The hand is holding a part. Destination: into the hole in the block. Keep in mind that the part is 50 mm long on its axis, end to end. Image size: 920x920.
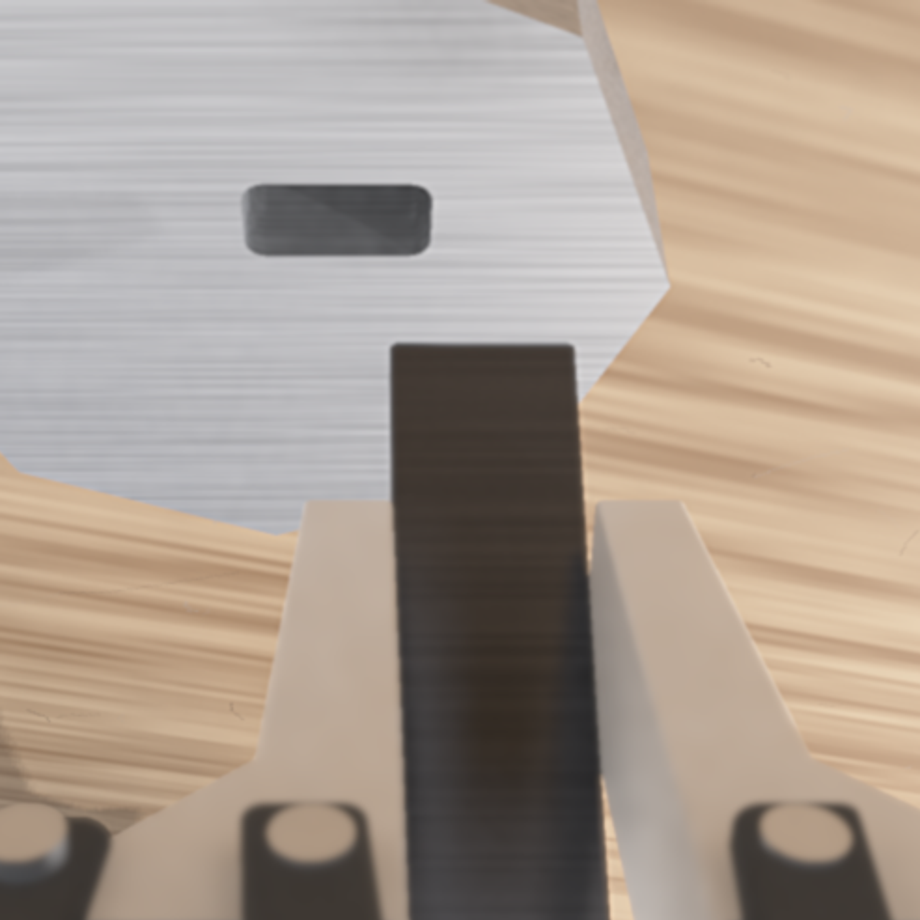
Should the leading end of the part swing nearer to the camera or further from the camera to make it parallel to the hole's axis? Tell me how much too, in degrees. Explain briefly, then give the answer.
Leading end at (479, 357)
30 mm back along its center line: (491, 691)
If it were straight, that would be at (498, 650)
The difference has a component of 50.5 px further from the camera
At about 7.03 px/mm, that's 50.5 / 7.03 = 7.2 mm
Its rear end leans asin(7.2 / 30) = 14° that way, so its leading end points nearer to the camera
=> 14° further
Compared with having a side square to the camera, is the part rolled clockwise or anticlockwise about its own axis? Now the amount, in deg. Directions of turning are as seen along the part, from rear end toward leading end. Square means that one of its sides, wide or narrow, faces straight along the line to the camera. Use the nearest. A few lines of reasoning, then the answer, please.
Across its leading end, its midline runs from (395, 357) to (564, 357)
Square to the camera, that would run from (395, 360) to (565, 353)
So it's rolled about 5° clockwise
=> 5° clockwise
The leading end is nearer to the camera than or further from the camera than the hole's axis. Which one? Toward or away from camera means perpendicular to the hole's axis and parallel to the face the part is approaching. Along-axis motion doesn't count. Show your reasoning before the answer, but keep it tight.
Leading end at (479, 357), hole at (337, 221)
Gap along the axis ≈ 27.1 mm
Pushed straight in, it lands at (467, 151)
Its miss has a component of 65.3 px nearer to the camera
Scale that way ≈ 7.93 px/mm
Offset = 65.3 / 7.93 = 8.2 mm
=> Nearer
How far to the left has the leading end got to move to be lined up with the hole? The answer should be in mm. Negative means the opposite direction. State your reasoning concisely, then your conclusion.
Leading end at (479, 357), hole at (337, 221)
Gap along the axis ≈ 27.1 mm
Pushed straight in, it lands at (467, 151)
Its miss has a component of 131.3 px to the right
Scale that way ≈ 10.16 px/mm
Offset = 131.3 / 10.16 = 12.9 mm
=> 12.9
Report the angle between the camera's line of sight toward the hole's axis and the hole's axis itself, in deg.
41
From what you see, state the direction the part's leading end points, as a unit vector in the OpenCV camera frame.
[0.00, -0.92, 0.40]
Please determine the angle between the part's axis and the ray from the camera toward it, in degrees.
60
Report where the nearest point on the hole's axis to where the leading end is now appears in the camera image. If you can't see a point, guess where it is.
(334, 424)
